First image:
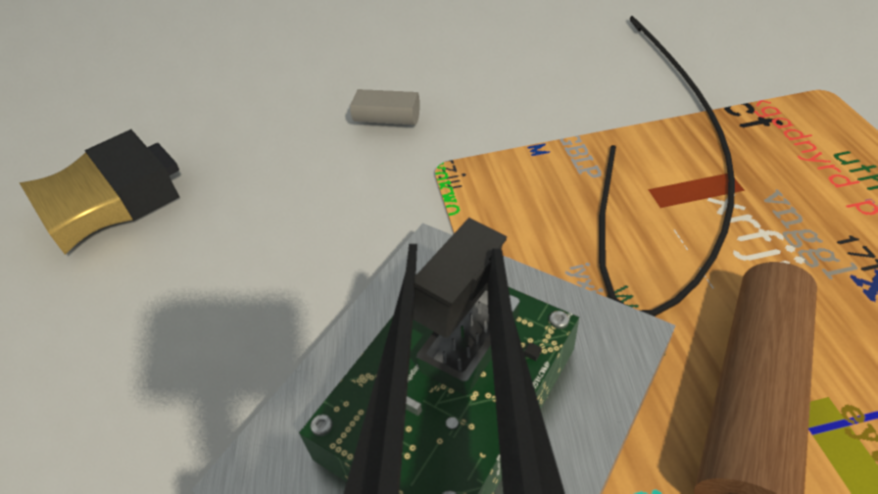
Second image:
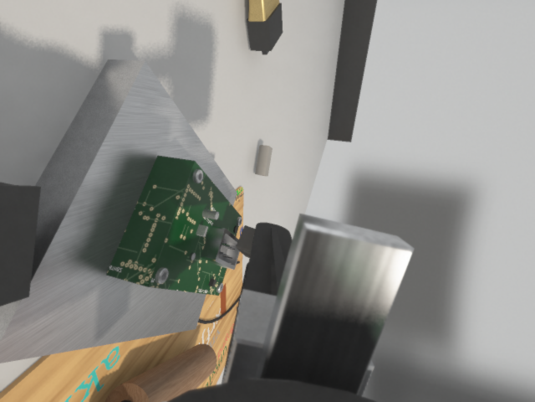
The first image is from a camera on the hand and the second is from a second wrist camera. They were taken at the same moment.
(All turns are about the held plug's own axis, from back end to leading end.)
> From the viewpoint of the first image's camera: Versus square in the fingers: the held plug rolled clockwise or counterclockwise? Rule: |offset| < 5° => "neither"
Clockwise
